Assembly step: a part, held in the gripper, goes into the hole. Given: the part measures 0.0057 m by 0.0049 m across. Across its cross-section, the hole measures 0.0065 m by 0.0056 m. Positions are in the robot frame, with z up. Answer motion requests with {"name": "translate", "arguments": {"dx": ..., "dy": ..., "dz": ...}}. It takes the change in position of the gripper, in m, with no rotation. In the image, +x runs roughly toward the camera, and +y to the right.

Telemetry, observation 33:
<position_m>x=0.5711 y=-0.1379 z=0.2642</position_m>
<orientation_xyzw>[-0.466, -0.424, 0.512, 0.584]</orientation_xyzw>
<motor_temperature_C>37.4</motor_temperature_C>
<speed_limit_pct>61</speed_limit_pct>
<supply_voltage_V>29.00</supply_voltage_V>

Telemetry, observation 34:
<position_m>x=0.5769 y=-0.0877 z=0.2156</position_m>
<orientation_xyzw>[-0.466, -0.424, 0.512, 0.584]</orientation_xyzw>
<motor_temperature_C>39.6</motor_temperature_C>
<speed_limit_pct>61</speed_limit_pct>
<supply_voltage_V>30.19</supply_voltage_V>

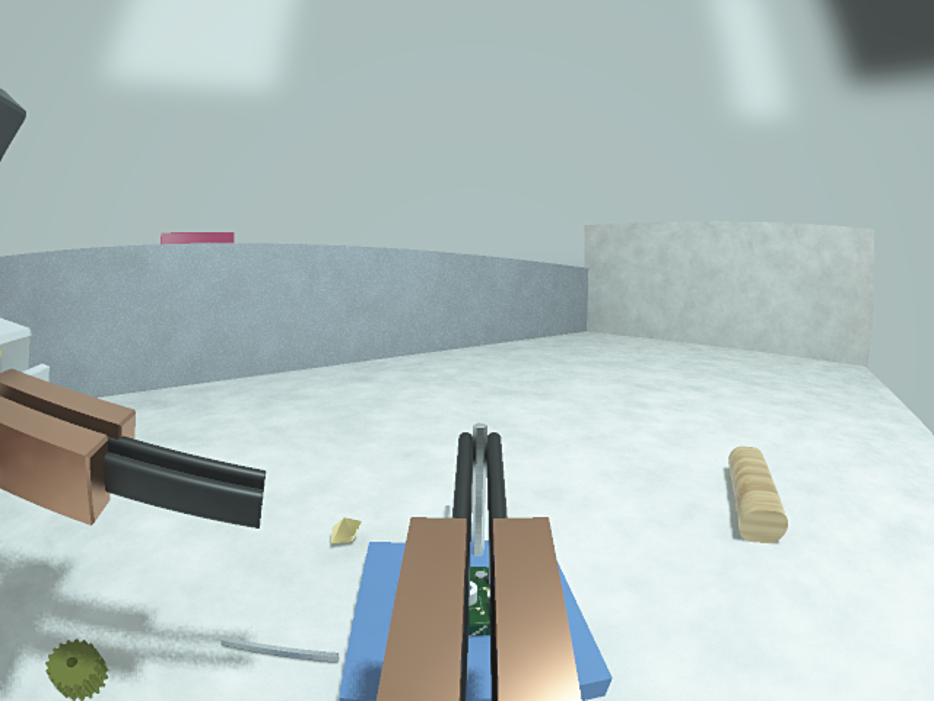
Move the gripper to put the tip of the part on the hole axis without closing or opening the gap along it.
{"name": "translate", "arguments": {"dx": -0.0017, "dy": -0.0049, "dz": 0.0000}}

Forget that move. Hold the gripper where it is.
{"name": "translate", "arguments": {"dx": 0.0000, "dy": 0.0000, "dz": 0.0000}}
